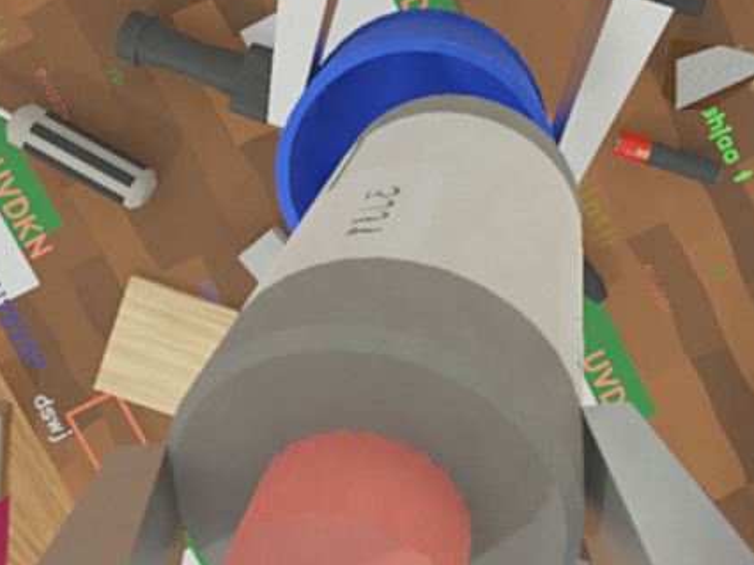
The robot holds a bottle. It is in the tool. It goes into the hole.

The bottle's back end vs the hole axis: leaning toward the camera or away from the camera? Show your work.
If it were straight, the bottle would be seen about 20° from end-on
It's seen about 28° from end-on
Its back end leans 28 - 20 = 8° away from the camera, so its leading end points toward the camera
So: away
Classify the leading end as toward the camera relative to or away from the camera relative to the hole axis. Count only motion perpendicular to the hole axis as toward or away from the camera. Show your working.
Leading end at (458, 207), hole at (417, 179)
Gap along the axis ≈ 11.9 mm
Pushed straight in, it lands at (458, 189)
Its miss has a component of 7.0 px away from the camera
Scale that way ≈ 4.05 px/mm
Offset = 7.0 / 4.05 = 1.7 mm
So: away
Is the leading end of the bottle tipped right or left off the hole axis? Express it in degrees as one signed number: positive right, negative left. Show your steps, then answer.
Leading end at (458, 207)
50 mm back along its center line: (417, 342)
If it were straight, that would be at (458, 314)
The difference has a component of 39.3 px left
At about 6.15 px/mm, that's 39.3 / 6.15 = 6.4 mm
Its back end leans asin(6.4 / 50) = 7° that way, so its leading end points right
So: 7
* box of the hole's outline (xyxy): [288, 50, 547, 297]
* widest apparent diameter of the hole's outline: 259 px
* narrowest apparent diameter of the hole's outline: 245 px
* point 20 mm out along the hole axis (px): (412, 209)
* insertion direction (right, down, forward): [0.02, -0.27, 0.96]
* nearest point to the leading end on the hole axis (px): (414, 196)
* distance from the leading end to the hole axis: 9.9 mm
